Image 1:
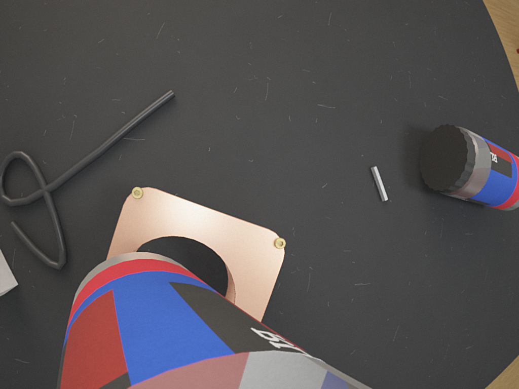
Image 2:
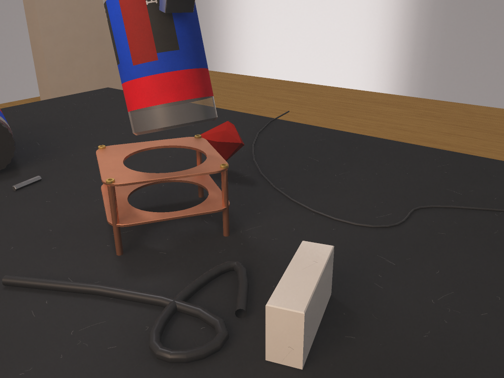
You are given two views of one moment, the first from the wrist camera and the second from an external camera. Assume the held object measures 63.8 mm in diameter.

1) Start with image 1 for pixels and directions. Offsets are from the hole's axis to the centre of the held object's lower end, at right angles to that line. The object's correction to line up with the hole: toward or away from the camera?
Toward
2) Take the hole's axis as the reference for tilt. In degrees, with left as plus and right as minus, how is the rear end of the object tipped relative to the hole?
-16.3°
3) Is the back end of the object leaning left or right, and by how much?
Right, 16.3°
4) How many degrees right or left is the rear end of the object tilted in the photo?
16.3° right.
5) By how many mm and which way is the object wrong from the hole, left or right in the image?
12.6 mm left
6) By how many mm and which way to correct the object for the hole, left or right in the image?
12.6 mm right
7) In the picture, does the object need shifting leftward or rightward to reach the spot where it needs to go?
It needs shifting rightward.
